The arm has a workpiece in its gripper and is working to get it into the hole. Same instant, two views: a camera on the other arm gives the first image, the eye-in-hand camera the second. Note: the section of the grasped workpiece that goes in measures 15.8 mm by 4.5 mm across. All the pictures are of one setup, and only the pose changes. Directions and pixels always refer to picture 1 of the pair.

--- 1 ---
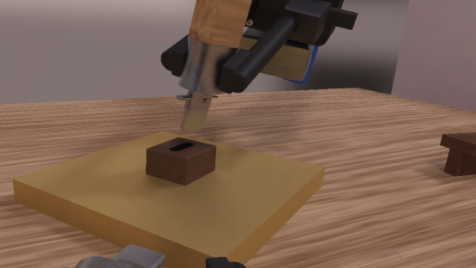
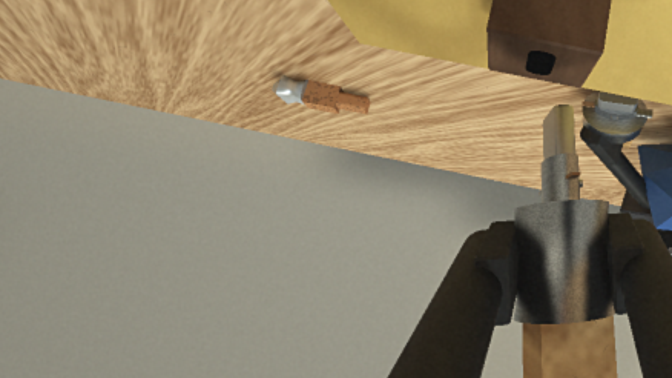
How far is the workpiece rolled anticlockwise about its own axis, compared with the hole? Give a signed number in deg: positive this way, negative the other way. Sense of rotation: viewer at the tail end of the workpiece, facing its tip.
-6

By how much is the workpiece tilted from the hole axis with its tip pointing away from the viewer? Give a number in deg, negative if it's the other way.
3
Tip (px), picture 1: [191, 128]
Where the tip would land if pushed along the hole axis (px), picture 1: [190, 149]

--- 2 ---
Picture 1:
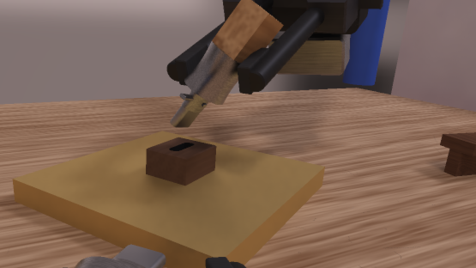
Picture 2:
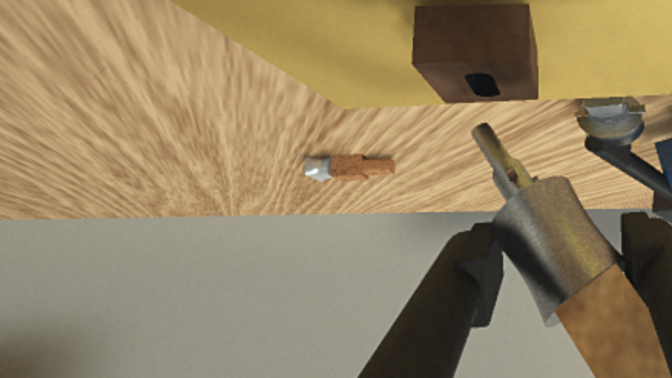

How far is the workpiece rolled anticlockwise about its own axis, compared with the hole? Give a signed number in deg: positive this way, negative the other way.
0

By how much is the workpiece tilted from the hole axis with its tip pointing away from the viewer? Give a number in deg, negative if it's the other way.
9
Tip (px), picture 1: [179, 124]
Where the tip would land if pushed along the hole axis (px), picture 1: [178, 148]

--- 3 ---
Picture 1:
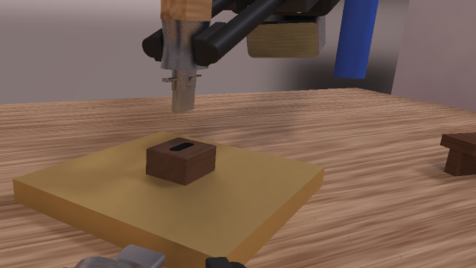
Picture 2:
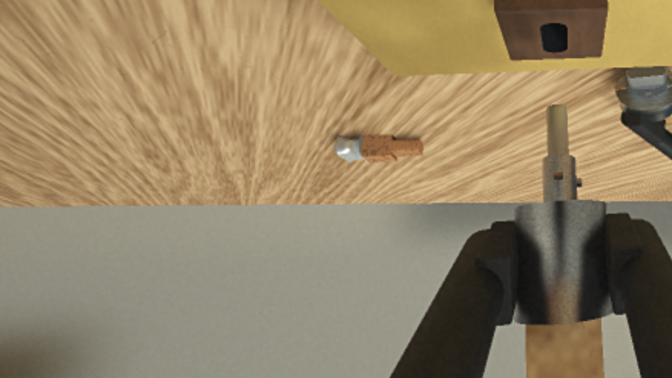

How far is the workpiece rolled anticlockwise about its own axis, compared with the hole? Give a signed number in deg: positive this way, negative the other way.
0

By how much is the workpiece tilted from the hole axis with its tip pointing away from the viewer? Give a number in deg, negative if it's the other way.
0
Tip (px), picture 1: [183, 110]
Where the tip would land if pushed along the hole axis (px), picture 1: [181, 146]

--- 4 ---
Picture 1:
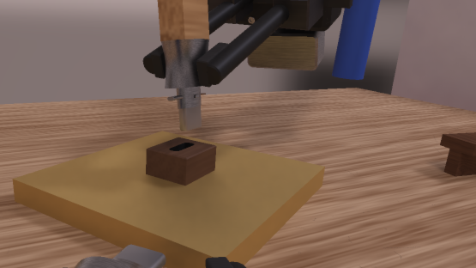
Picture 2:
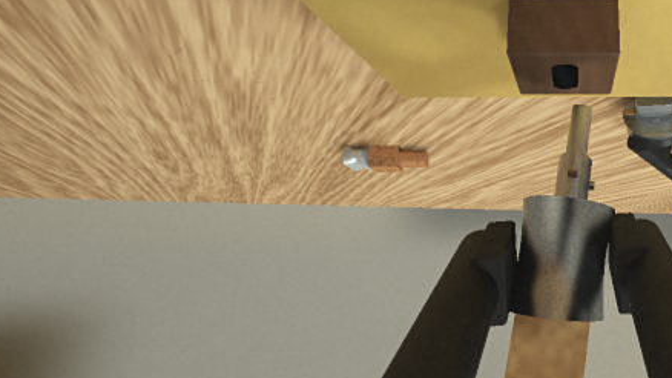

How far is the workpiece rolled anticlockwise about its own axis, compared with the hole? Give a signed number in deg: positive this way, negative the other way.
0

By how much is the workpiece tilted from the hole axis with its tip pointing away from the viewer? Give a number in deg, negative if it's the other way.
-6
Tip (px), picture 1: [191, 128]
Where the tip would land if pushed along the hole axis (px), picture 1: [190, 147]

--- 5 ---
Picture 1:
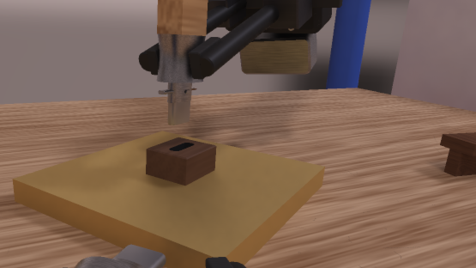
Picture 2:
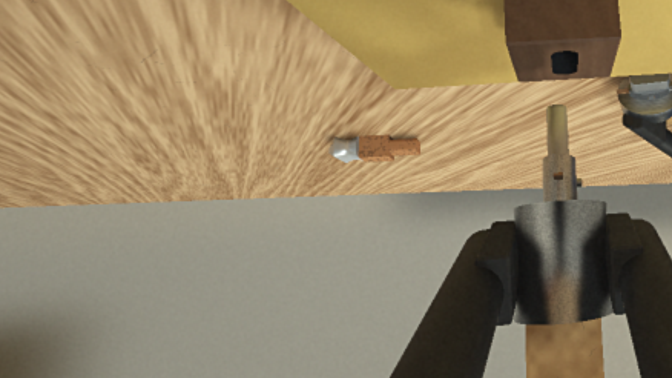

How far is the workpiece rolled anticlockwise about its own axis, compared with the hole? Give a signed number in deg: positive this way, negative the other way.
1

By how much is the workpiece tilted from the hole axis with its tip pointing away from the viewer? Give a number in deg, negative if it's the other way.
-3
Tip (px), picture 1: [178, 122]
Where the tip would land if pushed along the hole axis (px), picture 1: [178, 145]
